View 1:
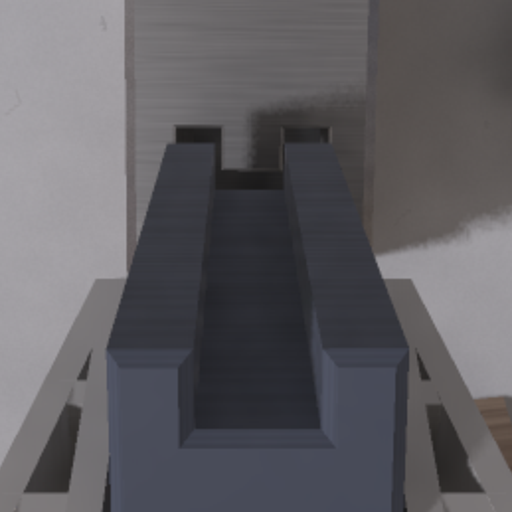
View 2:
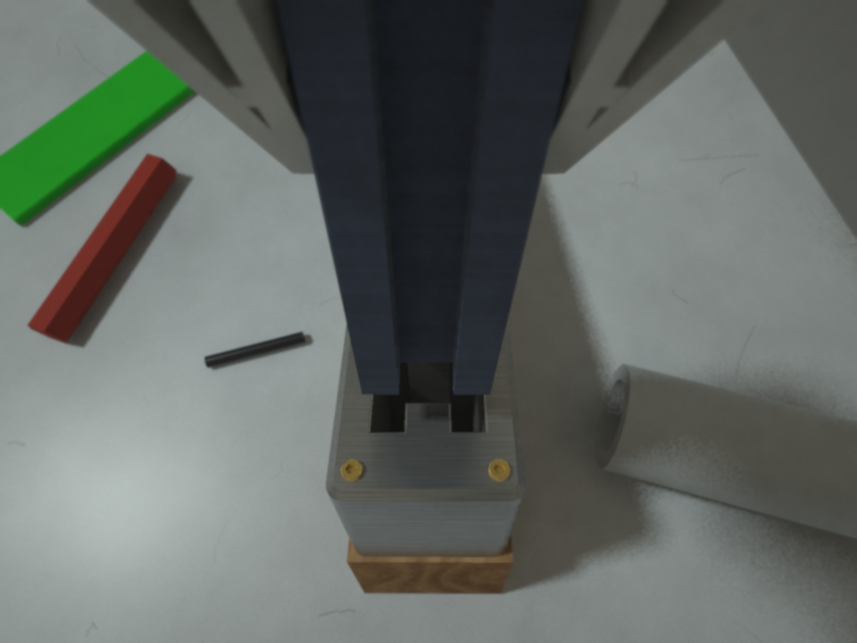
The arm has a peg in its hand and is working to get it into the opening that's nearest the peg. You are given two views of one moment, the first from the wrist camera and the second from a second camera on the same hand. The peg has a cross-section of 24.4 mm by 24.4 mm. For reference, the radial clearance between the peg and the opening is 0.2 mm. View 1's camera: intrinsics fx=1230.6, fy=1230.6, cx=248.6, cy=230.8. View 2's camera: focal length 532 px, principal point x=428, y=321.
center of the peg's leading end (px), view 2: x=426, y=343
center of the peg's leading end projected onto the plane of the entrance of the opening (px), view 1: x=251, y=204
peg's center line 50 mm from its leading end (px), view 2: x=427, y=138

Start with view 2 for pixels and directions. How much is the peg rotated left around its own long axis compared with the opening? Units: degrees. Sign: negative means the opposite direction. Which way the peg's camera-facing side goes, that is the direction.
0
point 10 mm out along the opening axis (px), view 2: x=427, y=356

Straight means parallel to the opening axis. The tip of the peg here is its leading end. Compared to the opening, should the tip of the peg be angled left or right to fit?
Right.

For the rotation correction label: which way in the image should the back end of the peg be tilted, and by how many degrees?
Left, 2°
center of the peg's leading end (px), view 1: x=249, y=220
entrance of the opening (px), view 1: x=251, y=203
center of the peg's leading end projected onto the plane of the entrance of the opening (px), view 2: x=428, y=381
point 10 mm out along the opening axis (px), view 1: x=250, y=214
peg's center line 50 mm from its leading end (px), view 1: x=252, y=332

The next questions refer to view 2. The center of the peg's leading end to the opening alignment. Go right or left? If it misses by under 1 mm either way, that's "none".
none

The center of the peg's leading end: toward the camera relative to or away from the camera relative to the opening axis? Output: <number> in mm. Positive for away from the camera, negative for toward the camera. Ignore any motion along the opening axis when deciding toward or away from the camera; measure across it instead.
0
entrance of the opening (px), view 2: x=428, y=381

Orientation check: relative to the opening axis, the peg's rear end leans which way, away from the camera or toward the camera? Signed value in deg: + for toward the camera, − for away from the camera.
+4

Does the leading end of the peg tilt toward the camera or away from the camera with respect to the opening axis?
away

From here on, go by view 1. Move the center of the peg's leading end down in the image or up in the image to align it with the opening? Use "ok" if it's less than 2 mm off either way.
ok
